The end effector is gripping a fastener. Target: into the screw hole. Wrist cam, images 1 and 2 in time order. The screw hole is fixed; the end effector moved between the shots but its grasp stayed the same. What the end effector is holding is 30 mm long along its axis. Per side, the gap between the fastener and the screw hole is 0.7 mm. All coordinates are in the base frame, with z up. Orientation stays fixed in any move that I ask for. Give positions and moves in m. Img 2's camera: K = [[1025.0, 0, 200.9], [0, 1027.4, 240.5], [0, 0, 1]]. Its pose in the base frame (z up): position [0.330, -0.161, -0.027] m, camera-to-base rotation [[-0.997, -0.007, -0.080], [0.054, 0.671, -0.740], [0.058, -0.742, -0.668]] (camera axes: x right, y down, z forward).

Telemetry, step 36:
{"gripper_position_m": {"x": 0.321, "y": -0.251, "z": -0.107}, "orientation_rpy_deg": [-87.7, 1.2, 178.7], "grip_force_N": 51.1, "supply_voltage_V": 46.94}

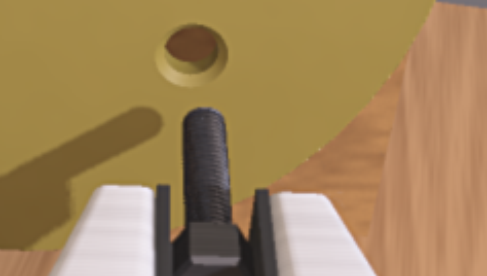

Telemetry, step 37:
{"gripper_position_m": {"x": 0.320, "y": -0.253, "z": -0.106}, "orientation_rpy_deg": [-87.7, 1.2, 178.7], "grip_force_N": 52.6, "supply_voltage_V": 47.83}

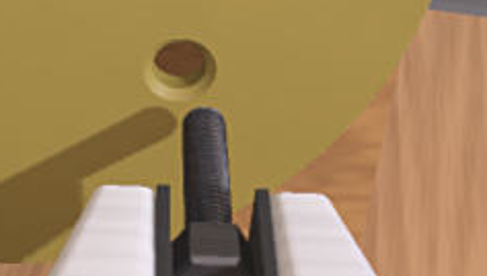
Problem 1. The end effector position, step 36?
{"x": 0.321, "y": -0.251, "z": -0.107}

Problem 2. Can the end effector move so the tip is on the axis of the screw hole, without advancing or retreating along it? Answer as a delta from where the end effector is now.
{"x": 0.003, "y": 0.000, "z": 0.005}
